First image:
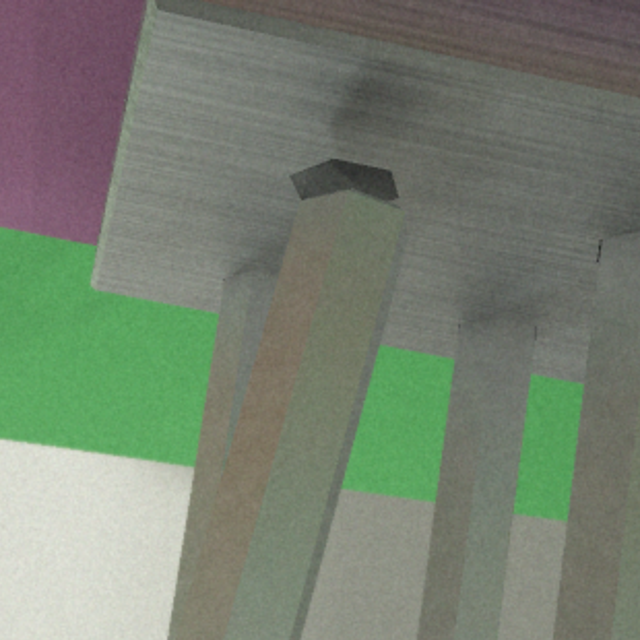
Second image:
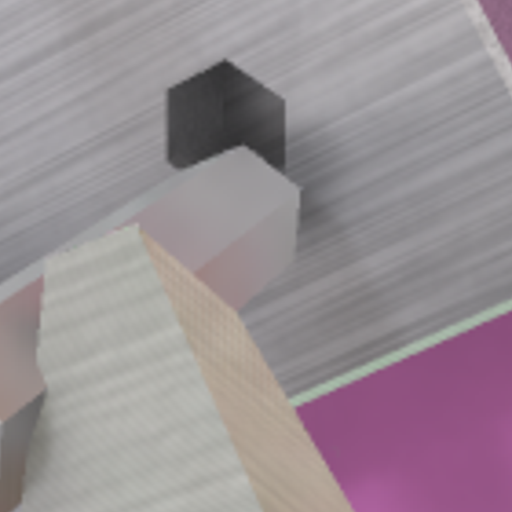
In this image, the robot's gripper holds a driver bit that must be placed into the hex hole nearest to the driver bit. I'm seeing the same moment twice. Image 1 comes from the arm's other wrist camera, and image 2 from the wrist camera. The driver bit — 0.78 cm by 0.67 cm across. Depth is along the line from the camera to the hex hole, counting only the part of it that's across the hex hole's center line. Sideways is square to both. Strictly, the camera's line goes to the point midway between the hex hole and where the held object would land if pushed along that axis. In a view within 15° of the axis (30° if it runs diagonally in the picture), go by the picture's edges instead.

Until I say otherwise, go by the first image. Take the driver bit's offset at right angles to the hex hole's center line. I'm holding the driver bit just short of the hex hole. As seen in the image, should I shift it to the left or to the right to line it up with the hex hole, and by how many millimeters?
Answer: To the left, 1.1 mm

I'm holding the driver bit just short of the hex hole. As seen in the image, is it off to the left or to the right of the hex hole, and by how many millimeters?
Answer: To the right, 1.1 mm

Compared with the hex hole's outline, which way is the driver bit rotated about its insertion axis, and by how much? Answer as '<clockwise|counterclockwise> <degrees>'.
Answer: clockwise 4

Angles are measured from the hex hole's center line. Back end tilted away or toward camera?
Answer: toward

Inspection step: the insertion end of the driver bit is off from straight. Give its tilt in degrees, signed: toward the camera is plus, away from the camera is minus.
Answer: -2°

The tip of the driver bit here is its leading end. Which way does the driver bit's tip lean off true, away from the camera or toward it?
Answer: Away

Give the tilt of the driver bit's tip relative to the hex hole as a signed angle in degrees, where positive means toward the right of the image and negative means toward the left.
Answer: +7°

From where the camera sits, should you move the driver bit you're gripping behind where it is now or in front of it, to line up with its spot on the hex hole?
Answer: Behind

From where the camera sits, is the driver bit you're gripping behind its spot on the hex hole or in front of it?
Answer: In front
